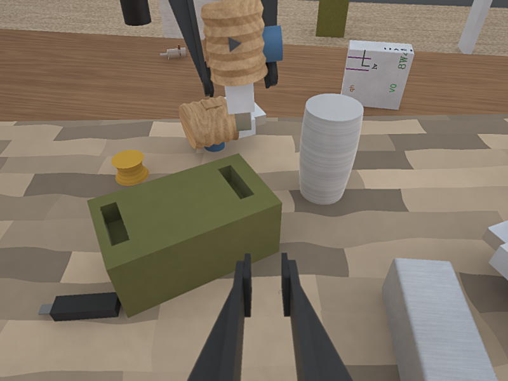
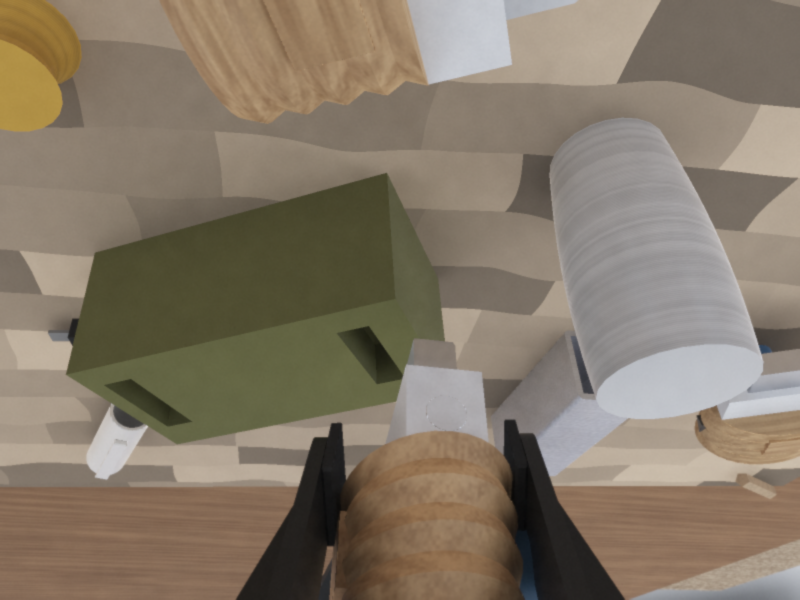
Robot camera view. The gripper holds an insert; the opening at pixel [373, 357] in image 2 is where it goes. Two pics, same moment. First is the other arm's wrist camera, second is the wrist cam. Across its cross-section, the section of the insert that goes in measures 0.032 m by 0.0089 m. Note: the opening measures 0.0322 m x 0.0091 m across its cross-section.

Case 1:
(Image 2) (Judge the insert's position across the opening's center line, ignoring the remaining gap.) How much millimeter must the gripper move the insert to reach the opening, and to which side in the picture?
12 mm to the left
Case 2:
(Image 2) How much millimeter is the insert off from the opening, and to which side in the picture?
12 mm to the right
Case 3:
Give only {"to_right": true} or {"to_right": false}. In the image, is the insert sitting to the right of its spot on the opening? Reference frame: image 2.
{"to_right": true}
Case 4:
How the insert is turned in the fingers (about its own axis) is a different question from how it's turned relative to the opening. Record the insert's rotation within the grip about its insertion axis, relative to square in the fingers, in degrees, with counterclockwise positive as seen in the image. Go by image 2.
-11°
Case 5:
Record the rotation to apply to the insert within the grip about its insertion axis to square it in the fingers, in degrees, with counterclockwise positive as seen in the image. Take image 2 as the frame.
+11°
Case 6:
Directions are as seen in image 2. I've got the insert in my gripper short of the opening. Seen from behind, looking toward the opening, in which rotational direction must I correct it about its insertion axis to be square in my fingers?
Counter-clockwise
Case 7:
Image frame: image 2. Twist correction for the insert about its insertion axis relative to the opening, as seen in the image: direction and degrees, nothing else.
counterclockwise 27°
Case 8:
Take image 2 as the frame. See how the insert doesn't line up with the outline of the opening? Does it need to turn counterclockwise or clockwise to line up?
counterclockwise
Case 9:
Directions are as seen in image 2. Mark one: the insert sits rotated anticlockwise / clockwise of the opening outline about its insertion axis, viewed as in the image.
clockwise
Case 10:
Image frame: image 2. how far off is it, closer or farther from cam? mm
closer, 29 mm
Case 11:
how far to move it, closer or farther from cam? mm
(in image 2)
farther, 29 mm
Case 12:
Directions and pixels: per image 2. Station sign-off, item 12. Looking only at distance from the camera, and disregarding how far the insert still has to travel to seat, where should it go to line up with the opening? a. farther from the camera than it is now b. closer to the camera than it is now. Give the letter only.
a
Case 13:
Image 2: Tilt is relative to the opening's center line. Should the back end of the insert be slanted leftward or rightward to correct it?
It should be slanted rightward.
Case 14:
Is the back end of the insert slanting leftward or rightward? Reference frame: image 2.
It slants leftward.
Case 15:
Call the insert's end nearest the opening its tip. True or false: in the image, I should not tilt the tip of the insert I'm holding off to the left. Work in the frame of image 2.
False
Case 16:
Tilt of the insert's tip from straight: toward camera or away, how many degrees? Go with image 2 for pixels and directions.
Away, 9°
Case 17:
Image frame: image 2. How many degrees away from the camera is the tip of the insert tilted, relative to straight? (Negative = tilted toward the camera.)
9°
